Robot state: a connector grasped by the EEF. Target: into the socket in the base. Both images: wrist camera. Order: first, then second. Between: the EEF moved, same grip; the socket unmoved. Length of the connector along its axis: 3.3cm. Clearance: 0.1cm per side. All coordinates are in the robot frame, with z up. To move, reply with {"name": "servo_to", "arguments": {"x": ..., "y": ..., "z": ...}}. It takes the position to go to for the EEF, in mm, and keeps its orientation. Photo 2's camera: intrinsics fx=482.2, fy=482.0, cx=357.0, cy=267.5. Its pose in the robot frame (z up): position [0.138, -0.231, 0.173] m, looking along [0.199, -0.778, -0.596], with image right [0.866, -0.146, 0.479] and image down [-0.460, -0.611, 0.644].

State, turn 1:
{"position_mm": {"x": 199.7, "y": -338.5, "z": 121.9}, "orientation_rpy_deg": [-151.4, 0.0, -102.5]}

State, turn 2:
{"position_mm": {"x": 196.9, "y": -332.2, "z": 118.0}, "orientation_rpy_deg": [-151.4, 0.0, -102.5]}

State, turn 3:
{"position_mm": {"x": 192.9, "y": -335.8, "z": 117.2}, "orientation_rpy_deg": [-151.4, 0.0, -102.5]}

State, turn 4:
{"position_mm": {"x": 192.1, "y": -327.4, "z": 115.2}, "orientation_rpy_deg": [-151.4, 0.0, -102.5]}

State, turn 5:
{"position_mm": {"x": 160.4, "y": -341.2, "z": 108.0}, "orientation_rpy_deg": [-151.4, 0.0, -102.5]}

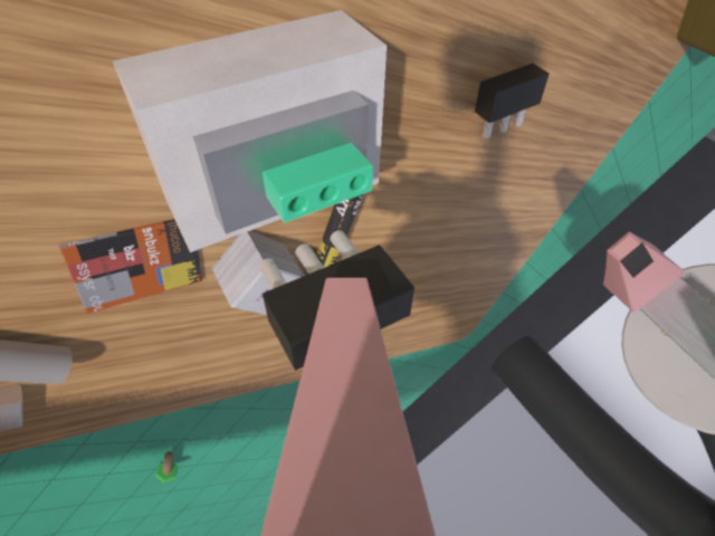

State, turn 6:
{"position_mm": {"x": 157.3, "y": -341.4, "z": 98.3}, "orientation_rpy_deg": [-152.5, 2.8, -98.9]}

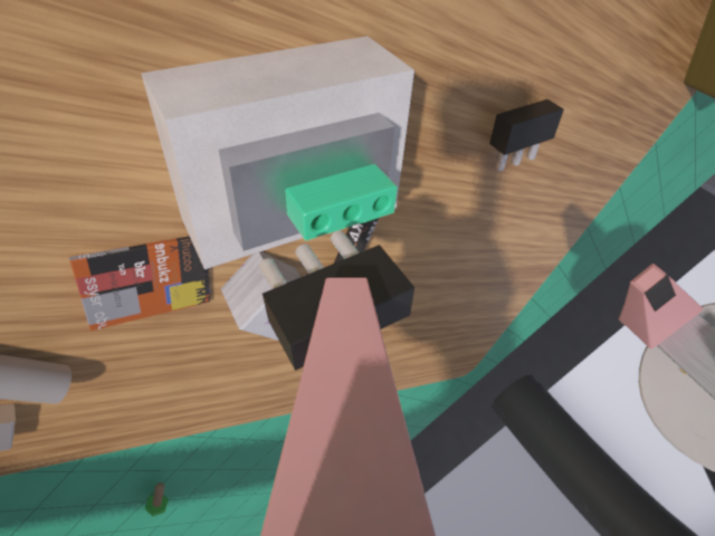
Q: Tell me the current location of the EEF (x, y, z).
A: {"x": 157.3, "y": -341.4, "z": 98.3}
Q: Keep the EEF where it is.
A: {"name": "servo_to", "arguments": {"x": 157.3, "y": -341.4, "z": 98.3}}
